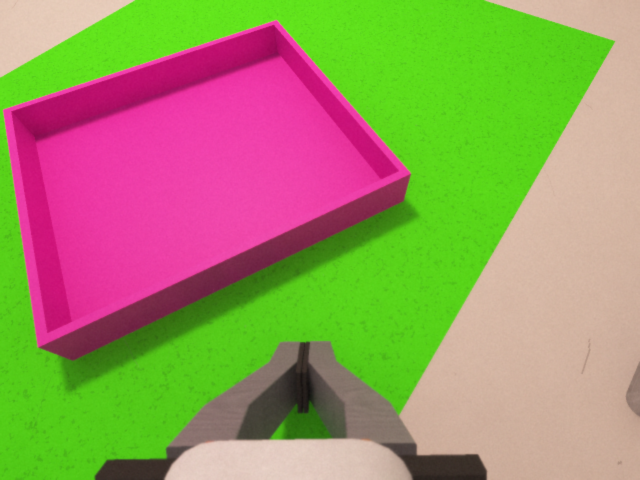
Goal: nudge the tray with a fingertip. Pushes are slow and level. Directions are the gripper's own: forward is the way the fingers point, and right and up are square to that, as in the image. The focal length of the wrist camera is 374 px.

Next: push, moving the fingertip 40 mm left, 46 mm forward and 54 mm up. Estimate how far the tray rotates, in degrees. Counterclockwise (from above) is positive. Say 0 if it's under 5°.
0

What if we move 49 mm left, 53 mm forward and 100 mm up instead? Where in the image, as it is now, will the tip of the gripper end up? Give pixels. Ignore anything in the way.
(204, 121)
